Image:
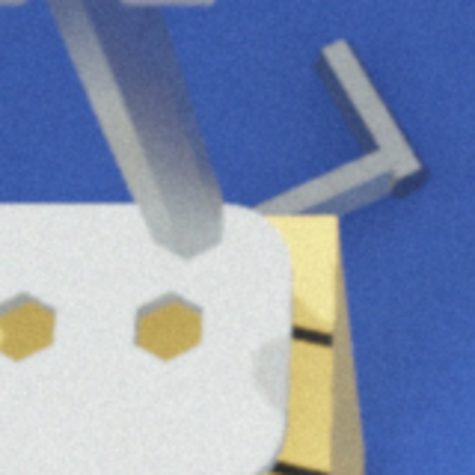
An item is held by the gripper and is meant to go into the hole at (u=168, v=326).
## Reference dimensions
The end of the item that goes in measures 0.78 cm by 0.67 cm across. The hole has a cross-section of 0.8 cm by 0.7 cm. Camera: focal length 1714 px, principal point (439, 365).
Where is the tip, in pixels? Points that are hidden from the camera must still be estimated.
(190, 226)
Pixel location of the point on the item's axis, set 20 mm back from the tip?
(155, 136)
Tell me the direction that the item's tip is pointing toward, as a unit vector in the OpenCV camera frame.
[0.01, 0.31, 0.95]
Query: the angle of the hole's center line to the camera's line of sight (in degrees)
26.6
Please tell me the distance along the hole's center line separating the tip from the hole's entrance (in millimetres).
8.8
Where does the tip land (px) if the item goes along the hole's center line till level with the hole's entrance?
(201, 267)
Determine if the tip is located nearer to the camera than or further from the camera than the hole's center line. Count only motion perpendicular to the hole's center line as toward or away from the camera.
Further
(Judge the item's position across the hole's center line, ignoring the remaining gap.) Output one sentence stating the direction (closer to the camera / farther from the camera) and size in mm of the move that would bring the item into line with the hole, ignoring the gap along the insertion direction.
Move it 5.3 mm closer to the camera.
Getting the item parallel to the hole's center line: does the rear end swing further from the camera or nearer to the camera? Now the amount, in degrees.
5.3 deg further
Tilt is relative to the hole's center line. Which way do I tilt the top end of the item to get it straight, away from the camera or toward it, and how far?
Away from the camera, 5.3 degrees
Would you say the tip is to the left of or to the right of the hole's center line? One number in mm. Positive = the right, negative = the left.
4.9
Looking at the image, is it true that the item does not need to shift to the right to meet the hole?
Yes
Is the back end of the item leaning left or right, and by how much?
Left, 2.2°
